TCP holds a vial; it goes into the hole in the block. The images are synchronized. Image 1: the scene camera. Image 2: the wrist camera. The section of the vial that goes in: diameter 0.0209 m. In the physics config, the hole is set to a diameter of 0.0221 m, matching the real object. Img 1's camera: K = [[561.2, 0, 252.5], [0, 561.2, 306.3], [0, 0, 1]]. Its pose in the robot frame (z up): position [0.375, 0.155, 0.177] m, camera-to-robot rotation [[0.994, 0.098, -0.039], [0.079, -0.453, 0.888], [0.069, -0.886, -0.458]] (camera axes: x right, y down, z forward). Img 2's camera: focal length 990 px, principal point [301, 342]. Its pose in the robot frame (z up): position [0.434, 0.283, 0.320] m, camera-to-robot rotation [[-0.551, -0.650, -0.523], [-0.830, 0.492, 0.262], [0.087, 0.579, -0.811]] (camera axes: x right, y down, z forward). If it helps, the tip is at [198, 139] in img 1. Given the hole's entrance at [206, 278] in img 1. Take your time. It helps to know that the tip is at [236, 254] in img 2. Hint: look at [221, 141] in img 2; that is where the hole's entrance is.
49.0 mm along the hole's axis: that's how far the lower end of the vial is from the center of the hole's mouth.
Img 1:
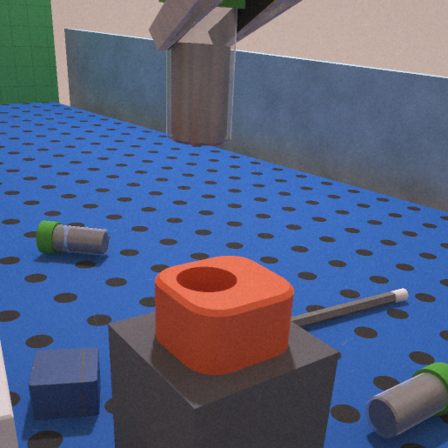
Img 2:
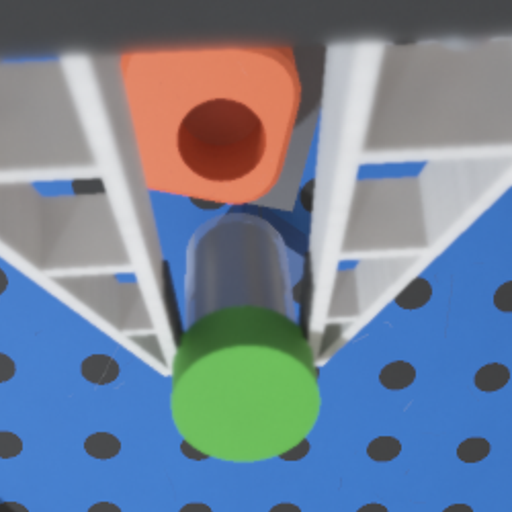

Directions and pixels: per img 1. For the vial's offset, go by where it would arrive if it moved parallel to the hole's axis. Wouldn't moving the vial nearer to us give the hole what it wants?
Yes

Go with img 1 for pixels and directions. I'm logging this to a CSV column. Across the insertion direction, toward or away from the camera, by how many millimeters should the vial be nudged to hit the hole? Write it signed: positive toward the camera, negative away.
1.2

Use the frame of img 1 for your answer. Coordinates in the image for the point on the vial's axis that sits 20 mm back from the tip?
[200, 73]

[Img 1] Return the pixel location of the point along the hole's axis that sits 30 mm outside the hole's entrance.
[209, 198]

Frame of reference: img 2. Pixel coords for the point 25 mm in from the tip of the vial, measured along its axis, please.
[240, 321]

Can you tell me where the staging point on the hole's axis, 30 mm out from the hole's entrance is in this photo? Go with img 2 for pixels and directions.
[224, 196]

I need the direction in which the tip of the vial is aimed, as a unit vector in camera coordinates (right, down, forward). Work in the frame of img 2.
[-0.09, -0.58, 0.81]

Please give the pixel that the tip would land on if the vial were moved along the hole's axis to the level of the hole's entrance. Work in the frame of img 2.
[229, 155]

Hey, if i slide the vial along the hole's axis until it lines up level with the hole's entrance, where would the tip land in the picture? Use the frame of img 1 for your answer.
[195, 277]
